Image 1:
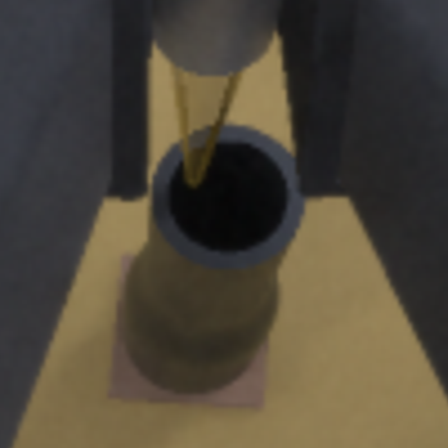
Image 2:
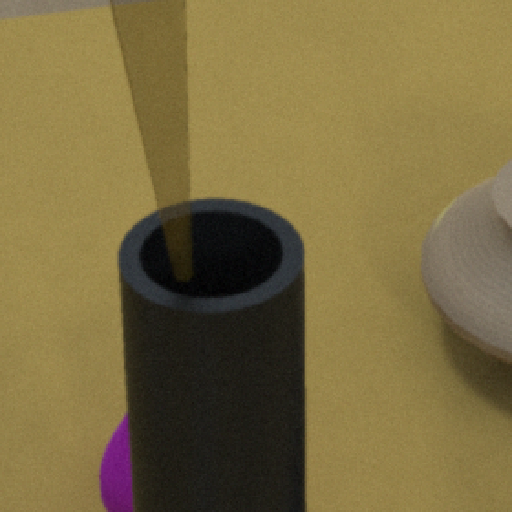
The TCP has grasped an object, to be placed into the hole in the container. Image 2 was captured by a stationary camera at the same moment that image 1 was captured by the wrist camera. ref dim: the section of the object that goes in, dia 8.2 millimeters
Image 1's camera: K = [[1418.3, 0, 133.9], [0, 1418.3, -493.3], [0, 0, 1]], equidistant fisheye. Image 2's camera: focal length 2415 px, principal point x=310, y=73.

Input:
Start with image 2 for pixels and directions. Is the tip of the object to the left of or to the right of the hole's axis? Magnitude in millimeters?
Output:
left, 3 mm
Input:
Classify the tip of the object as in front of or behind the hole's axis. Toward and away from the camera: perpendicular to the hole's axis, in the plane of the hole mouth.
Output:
in front
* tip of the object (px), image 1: x=193, y=178
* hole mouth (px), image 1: x=228, y=195
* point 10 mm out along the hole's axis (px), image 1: x=234, y=171
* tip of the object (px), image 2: x=183, y=275
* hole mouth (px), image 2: x=211, y=253
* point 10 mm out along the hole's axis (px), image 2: x=208, y=164
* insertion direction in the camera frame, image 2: [0.00, 0.84, 0.55]
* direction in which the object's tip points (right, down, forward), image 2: [0.07, 0.84, 0.54]
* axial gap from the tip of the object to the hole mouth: 0 mm
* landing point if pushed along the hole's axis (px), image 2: x=183, y=277
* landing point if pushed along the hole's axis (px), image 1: x=193, y=179
